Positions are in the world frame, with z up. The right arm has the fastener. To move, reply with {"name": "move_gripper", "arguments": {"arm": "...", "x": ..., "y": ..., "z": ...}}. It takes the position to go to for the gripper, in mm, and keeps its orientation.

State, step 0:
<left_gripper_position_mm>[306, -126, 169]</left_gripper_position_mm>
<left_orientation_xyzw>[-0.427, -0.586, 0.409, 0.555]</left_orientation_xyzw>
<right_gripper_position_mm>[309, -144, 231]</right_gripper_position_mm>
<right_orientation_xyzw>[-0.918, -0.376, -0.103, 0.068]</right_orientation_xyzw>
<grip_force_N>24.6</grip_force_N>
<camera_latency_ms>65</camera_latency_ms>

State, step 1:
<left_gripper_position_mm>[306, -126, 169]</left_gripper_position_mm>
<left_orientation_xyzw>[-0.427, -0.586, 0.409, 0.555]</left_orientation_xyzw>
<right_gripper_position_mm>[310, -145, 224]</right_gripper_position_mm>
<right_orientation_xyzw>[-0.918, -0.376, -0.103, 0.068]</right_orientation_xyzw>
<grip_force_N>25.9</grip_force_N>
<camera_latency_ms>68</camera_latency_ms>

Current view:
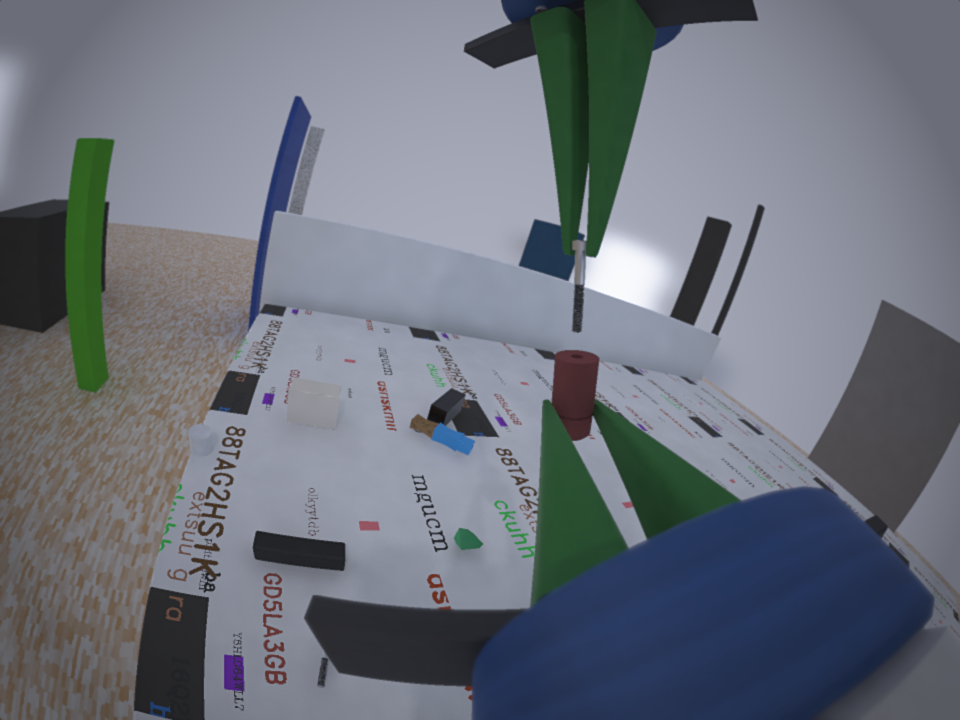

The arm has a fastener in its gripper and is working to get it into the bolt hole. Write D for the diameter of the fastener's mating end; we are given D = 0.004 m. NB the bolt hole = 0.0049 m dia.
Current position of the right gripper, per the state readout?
[310, -145, 224]
